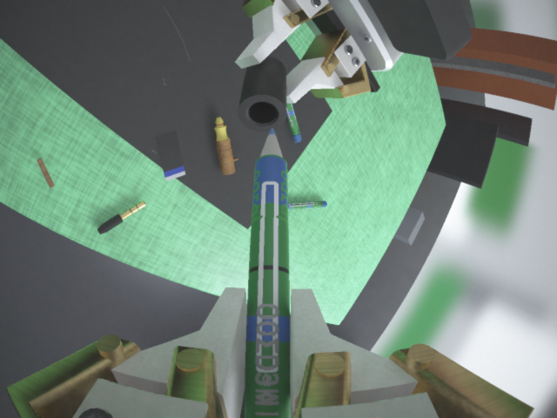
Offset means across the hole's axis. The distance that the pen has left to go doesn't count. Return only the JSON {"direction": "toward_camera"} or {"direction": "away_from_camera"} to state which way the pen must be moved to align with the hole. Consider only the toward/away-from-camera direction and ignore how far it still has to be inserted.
{"direction": "away_from_camera"}
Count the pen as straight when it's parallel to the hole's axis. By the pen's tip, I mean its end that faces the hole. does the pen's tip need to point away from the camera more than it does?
no
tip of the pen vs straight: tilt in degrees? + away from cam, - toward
+2°
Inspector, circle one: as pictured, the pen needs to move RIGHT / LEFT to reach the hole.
Left
